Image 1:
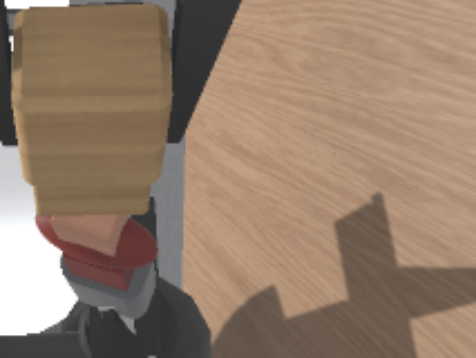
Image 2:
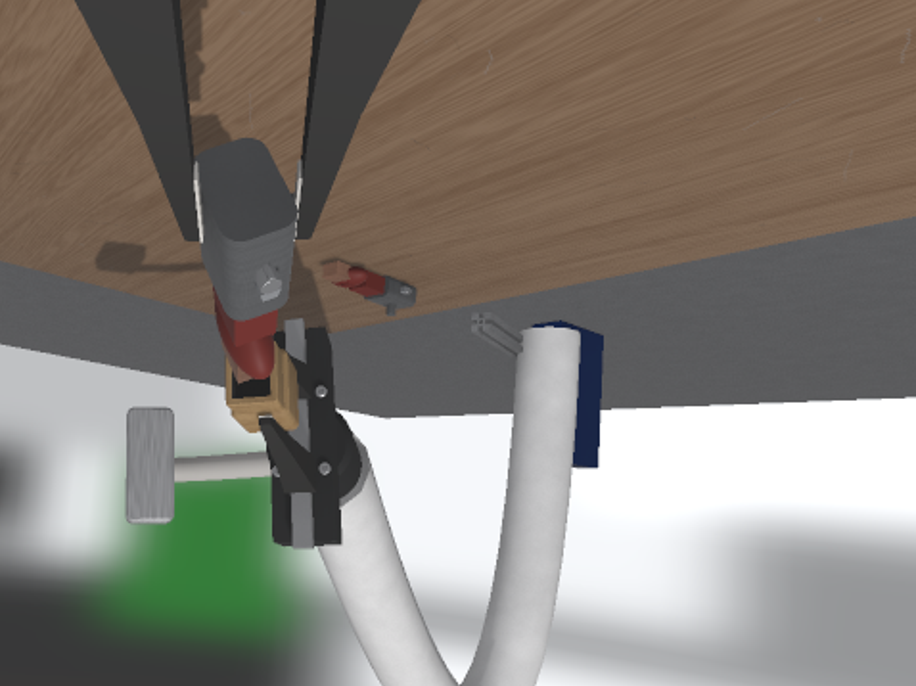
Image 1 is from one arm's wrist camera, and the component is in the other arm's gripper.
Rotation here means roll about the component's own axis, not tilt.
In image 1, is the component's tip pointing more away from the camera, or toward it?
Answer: Toward
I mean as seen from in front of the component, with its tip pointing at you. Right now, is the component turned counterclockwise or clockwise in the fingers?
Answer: Clockwise
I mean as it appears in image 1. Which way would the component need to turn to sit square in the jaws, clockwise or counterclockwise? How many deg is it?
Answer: Counterclockwise, 21°
